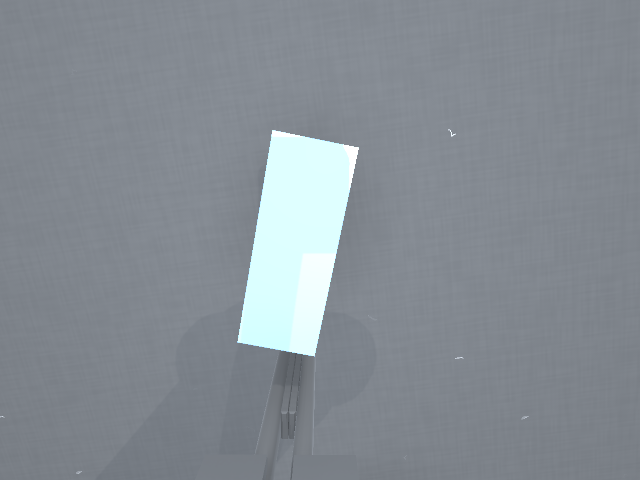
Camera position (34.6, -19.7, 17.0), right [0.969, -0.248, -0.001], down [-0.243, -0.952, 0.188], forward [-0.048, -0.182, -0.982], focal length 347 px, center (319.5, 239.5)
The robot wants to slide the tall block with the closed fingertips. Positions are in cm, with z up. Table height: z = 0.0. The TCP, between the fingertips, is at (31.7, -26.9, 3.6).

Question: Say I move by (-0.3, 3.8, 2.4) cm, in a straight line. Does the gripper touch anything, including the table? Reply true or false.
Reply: true

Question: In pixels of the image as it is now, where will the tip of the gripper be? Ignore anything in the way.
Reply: (253, 298)
